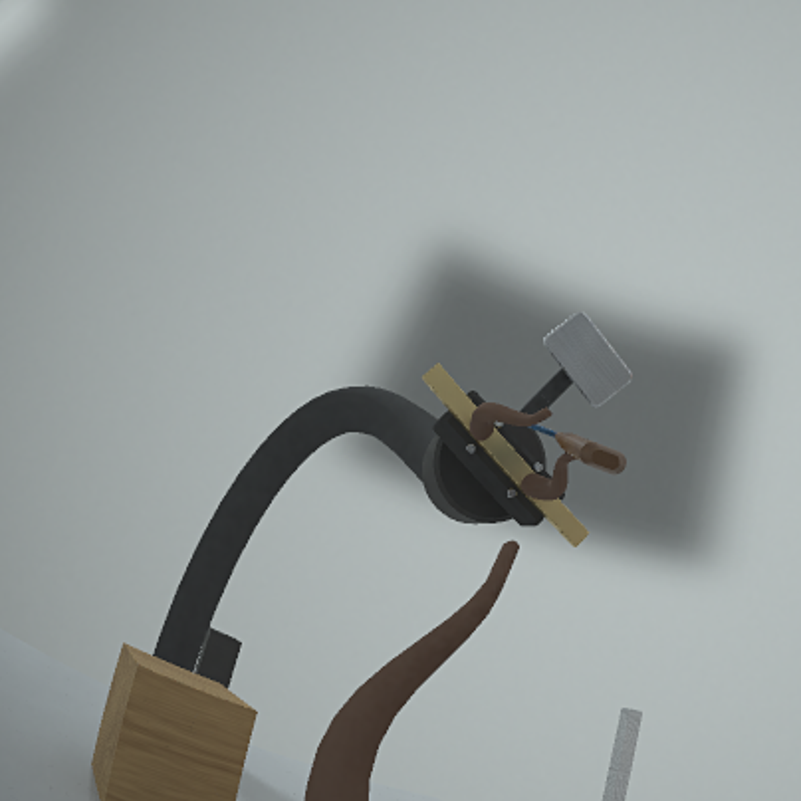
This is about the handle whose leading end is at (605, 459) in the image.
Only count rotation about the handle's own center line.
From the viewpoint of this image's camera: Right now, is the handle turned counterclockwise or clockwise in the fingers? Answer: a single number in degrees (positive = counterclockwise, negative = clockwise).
27.4
